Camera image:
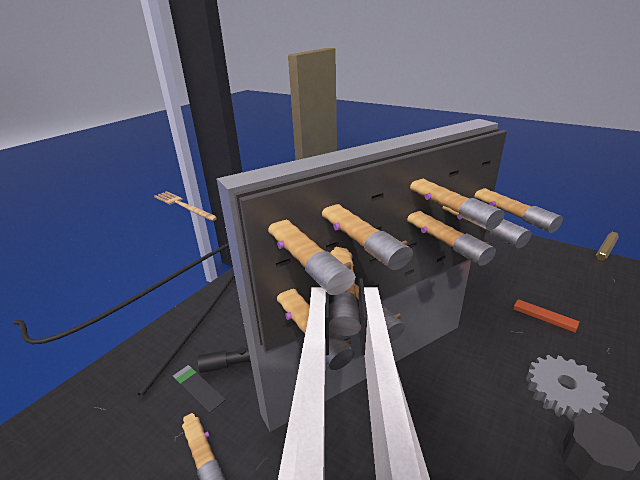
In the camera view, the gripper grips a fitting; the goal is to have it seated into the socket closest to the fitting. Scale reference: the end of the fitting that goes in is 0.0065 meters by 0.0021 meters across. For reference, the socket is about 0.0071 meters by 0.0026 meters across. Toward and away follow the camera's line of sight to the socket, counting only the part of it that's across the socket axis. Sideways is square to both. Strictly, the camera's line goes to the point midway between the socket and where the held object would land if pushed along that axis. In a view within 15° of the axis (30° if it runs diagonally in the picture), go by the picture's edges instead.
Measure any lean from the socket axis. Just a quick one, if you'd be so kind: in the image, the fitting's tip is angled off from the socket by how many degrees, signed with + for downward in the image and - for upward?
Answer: -23.2°
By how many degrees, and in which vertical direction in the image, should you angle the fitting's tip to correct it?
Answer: 23.2° down
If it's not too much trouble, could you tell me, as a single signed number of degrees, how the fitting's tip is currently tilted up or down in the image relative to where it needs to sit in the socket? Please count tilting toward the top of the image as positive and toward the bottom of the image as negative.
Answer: +23.2°
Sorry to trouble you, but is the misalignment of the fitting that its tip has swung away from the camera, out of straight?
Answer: Yes
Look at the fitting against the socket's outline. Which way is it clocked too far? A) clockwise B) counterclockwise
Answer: A
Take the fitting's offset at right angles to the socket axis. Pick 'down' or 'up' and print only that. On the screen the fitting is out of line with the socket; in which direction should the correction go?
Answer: down
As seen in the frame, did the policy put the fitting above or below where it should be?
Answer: Above
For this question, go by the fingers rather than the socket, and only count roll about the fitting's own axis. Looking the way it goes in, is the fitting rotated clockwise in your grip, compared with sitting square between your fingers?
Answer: Yes
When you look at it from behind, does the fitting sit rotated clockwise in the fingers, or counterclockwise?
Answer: clockwise
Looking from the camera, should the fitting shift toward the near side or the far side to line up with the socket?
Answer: Near side
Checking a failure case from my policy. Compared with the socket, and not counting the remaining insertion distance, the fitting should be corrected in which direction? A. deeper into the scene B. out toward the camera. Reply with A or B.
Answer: B
